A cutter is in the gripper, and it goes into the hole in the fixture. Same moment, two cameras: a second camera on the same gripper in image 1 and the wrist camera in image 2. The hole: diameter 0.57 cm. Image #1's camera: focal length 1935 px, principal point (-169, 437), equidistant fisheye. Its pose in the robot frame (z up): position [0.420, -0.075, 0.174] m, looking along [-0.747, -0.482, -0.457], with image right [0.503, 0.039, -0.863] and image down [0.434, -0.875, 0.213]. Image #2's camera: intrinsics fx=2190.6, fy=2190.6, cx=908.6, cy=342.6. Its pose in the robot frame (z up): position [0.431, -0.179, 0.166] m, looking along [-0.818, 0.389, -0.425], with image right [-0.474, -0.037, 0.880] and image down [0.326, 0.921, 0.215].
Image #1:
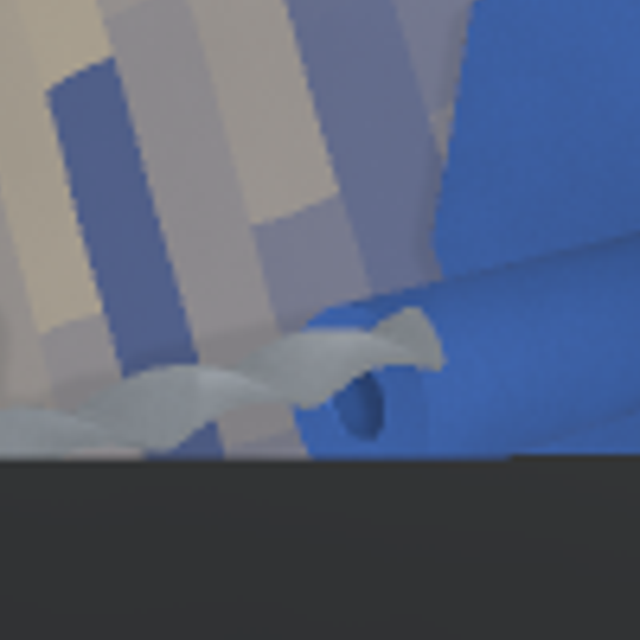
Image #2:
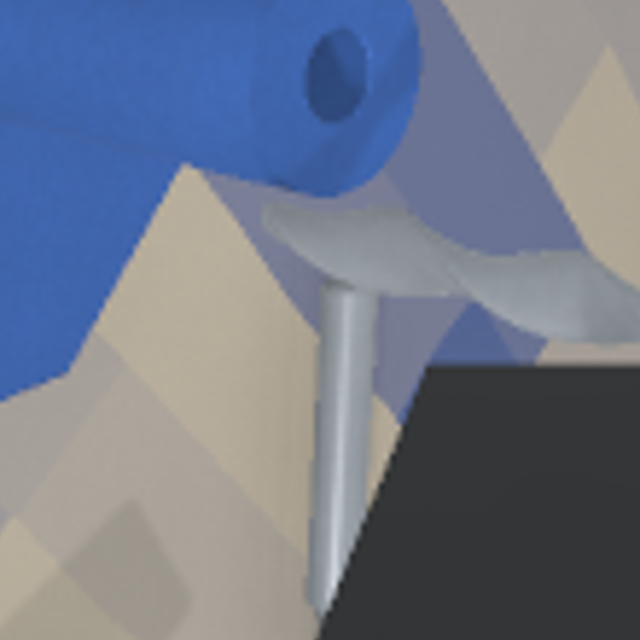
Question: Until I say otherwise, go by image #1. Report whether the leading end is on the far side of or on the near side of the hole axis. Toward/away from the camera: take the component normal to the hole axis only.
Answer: Near side

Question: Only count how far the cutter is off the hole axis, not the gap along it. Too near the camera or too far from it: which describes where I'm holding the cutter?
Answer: Too near the camera.
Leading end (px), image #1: (424, 338)
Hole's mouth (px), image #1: (356, 403)
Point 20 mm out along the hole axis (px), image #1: (153, 461)
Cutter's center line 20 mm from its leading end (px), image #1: (217, 394)
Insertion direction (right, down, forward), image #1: [0.86, -0.21, 0.46]
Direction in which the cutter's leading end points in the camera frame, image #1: [0.86, -0.21, 0.46]
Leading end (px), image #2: (287, 224)
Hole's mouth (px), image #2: (339, 76)
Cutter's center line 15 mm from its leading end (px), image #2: (485, 274)
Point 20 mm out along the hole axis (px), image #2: (607, 133)
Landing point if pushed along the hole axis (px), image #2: (285, 224)
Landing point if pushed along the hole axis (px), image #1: (426, 337)
